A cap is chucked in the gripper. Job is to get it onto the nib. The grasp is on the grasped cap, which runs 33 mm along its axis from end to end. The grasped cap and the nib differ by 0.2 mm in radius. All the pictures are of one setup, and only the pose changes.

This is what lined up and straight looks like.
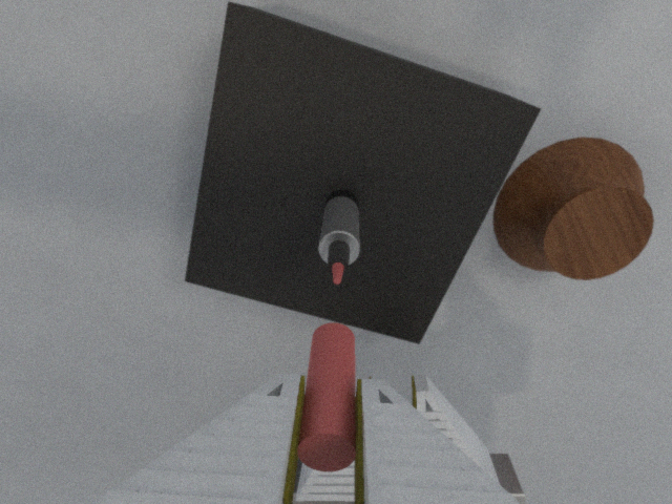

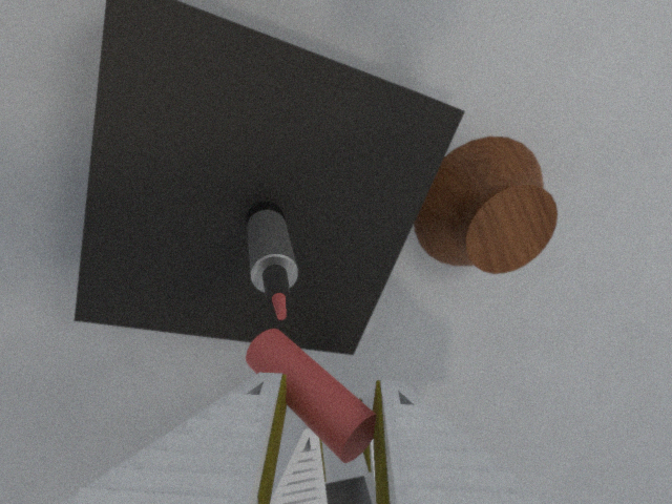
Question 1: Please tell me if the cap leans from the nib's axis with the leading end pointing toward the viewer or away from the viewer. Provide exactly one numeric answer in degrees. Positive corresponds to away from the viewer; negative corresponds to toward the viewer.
-5
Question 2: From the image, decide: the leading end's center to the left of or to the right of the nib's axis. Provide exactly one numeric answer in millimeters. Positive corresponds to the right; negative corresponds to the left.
-5
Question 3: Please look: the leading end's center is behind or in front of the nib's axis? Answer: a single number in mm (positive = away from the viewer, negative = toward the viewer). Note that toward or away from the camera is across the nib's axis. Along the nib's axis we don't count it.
-1
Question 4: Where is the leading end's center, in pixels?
[264, 347]
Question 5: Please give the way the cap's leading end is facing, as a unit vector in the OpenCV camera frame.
[-0.68, -0.41, 0.61]

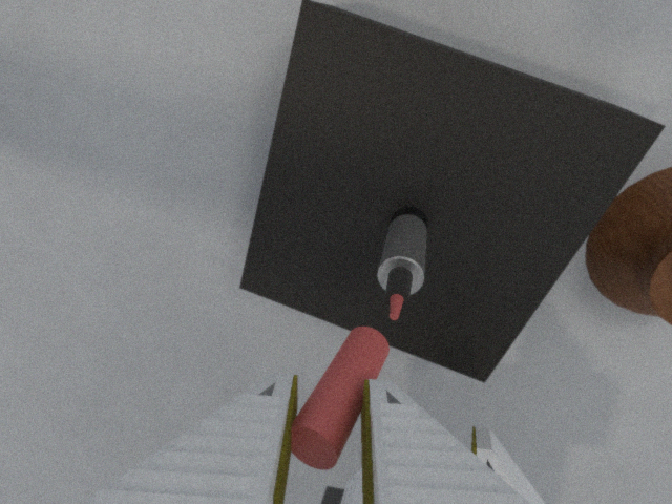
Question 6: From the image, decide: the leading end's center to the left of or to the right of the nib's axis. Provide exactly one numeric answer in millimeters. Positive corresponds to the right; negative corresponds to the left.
-5
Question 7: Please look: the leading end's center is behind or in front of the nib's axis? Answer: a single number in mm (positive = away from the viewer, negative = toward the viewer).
1
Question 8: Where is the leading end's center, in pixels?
[368, 343]
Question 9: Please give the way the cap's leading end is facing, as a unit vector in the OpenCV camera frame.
[0.40, -0.43, 0.81]

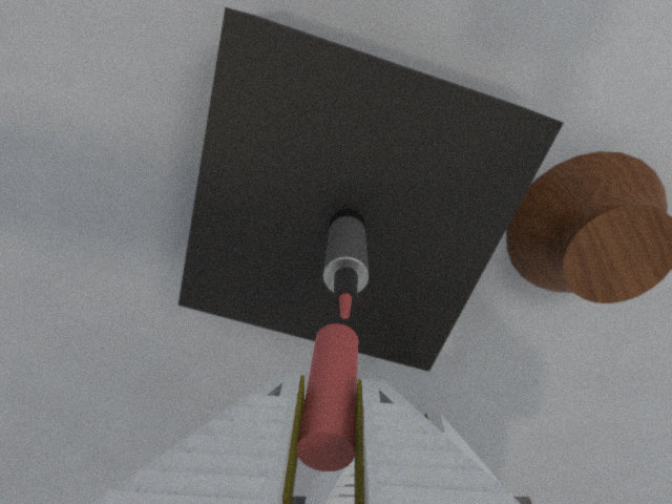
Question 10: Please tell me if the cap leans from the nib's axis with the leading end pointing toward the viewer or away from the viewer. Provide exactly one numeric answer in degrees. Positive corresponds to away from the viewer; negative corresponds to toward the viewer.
0
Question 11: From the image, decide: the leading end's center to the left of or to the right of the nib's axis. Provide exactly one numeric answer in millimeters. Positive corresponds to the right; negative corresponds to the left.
-2
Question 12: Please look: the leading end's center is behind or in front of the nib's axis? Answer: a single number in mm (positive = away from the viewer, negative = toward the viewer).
0
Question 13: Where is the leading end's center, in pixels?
[337, 340]
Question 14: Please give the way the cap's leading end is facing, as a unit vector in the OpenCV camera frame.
[0.07, -0.45, 0.89]

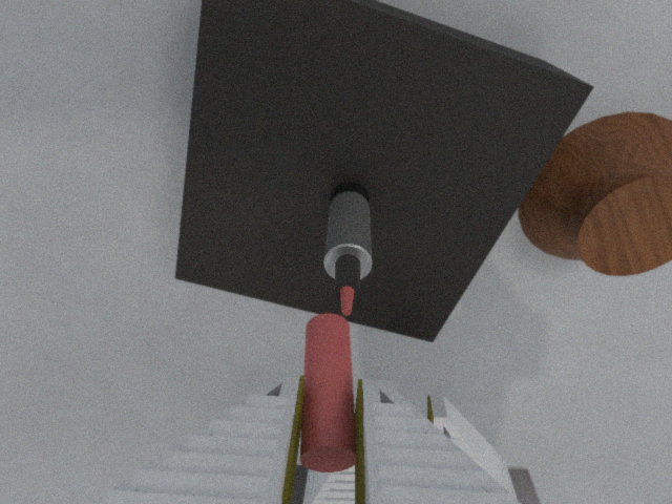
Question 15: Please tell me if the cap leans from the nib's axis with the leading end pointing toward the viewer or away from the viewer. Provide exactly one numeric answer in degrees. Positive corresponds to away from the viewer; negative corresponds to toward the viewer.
-4
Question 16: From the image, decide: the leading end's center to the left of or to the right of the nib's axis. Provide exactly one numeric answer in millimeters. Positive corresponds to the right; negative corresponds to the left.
-5
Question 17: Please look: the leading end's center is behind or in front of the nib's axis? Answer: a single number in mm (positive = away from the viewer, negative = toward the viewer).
-1
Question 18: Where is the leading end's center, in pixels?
[327, 327]
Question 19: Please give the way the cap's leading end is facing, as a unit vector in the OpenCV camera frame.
[-0.02, -0.63, 0.77]

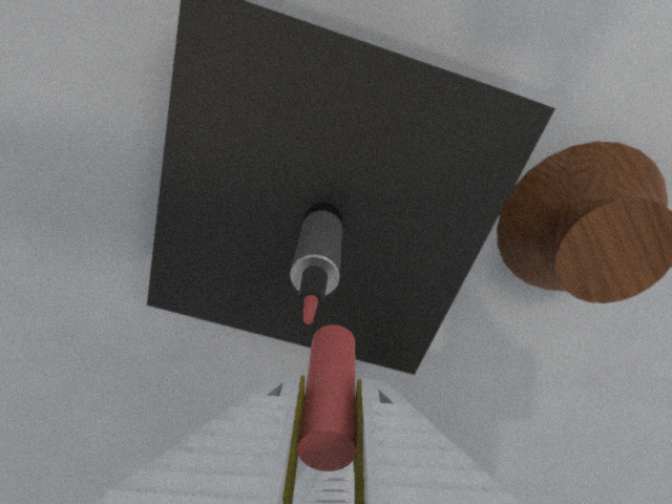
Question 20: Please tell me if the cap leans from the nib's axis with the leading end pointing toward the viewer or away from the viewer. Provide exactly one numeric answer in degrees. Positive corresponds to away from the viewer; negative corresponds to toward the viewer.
2
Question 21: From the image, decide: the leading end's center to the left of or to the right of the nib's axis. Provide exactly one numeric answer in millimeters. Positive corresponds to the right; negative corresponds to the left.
7
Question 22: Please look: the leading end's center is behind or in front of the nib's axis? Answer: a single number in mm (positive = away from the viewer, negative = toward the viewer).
5
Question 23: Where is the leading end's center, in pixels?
[333, 341]
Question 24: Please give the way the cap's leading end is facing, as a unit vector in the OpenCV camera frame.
[0.04, -0.43, 0.90]

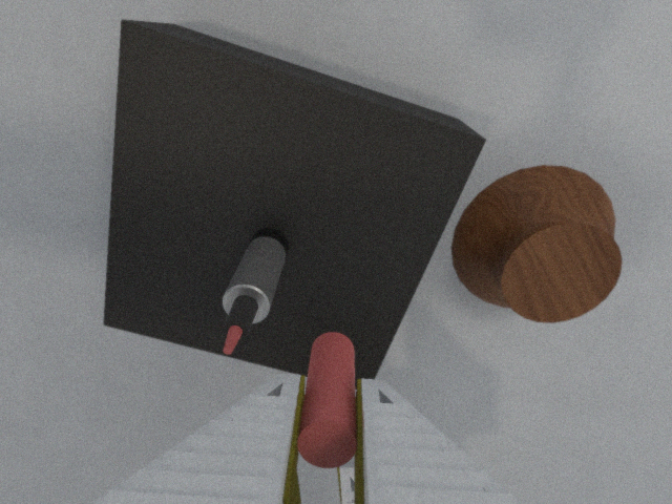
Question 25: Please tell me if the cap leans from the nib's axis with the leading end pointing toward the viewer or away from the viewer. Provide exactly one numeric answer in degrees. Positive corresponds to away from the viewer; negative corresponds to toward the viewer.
9
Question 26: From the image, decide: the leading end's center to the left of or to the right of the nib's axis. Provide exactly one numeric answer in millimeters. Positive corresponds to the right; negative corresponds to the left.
27
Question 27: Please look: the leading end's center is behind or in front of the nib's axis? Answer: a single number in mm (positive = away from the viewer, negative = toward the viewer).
-9
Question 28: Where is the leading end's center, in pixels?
[332, 350]
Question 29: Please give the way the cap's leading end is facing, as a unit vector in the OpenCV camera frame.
[0.03, -0.31, 0.95]

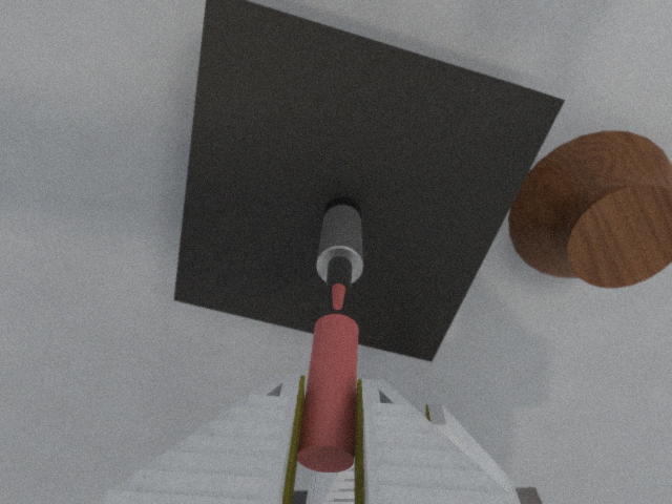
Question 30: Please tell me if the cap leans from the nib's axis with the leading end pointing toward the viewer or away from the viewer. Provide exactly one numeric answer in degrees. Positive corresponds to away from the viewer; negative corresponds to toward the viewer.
-11
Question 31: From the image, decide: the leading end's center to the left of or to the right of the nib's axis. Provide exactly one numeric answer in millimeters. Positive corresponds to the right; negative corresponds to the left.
0
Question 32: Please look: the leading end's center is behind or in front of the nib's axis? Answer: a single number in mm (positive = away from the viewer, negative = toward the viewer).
0
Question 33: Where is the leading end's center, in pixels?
[336, 328]
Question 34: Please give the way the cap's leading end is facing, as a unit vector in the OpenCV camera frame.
[0.07, -0.63, 0.78]
